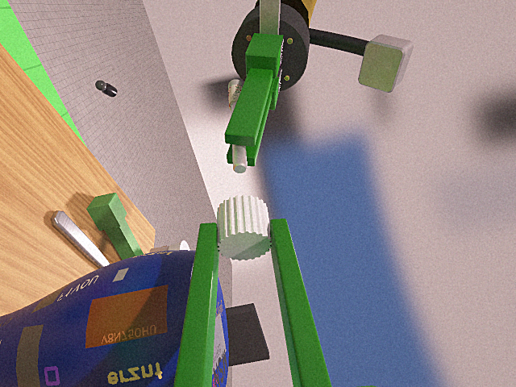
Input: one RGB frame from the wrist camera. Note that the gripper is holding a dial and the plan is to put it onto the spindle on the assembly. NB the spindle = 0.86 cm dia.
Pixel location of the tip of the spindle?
[240, 169]

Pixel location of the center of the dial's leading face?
[242, 211]

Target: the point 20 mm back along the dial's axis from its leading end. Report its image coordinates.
[244, 242]

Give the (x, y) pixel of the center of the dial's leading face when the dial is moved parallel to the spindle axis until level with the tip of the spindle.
[240, 174]

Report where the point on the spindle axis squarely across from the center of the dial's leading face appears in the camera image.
[242, 206]

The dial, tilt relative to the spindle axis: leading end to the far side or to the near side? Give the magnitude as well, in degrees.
0°

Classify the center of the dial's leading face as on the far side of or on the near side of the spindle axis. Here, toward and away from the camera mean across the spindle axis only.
far side

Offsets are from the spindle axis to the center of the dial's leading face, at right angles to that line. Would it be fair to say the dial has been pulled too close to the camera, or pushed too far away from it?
pushed

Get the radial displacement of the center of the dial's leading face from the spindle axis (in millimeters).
4.1 mm
